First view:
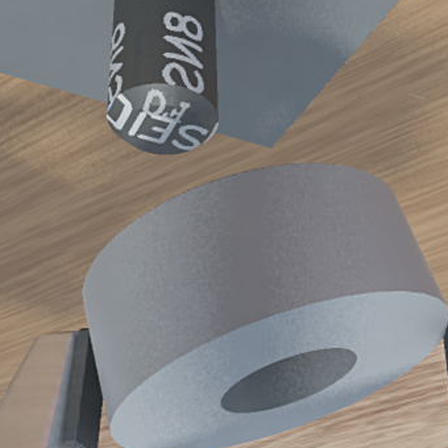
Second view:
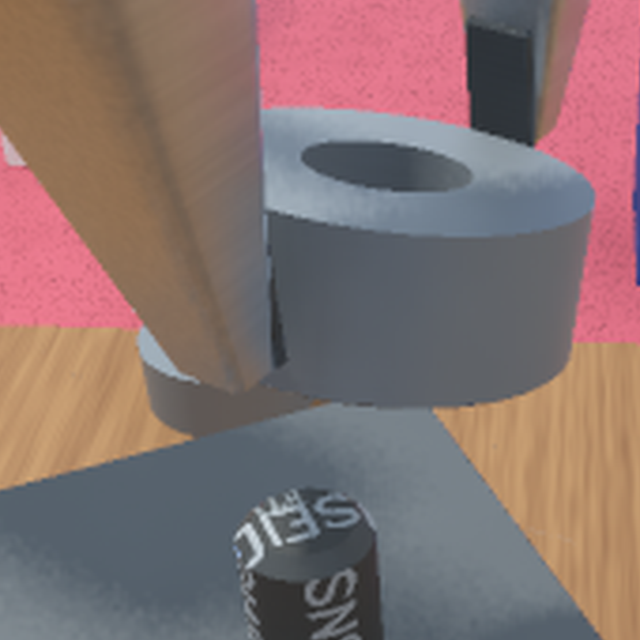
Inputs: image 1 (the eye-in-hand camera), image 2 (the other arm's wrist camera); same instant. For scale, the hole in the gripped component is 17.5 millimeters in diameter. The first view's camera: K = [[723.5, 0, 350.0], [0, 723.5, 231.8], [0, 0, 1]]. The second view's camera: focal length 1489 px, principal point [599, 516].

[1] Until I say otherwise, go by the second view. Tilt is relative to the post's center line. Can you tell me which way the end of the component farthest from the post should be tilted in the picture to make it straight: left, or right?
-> Left
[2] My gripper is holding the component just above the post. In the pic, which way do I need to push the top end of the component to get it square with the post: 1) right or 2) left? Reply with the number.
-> 2
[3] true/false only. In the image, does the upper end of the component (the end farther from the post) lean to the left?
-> false
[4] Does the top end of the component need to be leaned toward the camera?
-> Yes
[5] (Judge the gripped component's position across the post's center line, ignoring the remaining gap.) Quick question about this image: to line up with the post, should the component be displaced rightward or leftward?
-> It should be displaced leftward.
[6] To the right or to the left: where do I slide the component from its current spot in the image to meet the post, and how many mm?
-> To the left, 9 mm
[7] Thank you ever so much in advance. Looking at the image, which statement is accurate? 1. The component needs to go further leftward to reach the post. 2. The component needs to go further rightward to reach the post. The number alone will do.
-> 1
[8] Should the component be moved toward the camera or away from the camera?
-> toward the camera
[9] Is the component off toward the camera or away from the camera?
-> away from the camera
